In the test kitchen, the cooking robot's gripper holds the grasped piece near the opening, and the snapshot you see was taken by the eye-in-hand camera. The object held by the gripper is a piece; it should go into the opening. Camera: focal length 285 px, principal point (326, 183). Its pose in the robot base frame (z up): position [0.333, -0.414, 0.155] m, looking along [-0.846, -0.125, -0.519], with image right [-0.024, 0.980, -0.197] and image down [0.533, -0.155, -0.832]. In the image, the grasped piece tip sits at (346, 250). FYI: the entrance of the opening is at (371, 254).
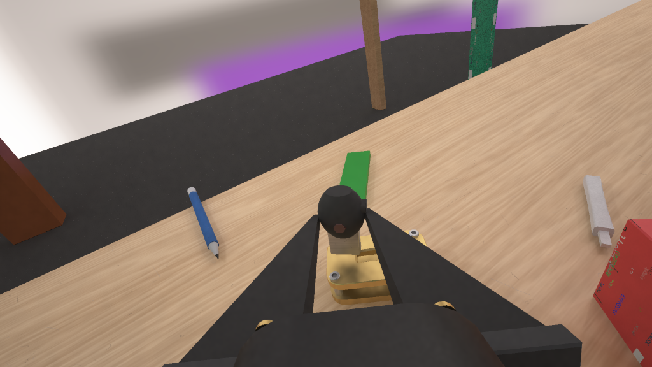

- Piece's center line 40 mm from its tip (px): (339, 195)
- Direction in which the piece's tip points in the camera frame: [0.13, 0.87, 0.48]
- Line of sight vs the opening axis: 43.4°
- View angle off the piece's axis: 47.8°
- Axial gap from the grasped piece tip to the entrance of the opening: 7.8 mm
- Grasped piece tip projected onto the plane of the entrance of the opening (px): (348, 259)

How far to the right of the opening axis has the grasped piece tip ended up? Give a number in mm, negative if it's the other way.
-15.1

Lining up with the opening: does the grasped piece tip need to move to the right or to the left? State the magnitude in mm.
Right, 15.1 mm

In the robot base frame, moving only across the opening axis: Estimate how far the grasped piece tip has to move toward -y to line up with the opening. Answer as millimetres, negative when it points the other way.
-15.1

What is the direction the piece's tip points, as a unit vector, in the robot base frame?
[0.05, -0.07, -1.00]

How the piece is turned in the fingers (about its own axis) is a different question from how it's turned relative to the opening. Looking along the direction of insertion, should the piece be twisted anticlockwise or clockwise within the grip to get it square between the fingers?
anticlockwise

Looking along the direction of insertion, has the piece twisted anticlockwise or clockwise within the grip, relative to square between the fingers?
clockwise

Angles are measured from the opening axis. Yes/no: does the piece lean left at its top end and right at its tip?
no

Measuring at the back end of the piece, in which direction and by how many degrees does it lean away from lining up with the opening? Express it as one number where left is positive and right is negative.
-4.1°

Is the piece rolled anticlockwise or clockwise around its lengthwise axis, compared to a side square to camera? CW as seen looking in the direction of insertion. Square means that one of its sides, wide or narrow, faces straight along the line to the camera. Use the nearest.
Clockwise

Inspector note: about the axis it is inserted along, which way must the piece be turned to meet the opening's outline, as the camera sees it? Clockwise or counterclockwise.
counterclockwise

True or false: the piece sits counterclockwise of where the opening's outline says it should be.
False.

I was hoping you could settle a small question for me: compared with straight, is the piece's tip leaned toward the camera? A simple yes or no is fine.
Yes
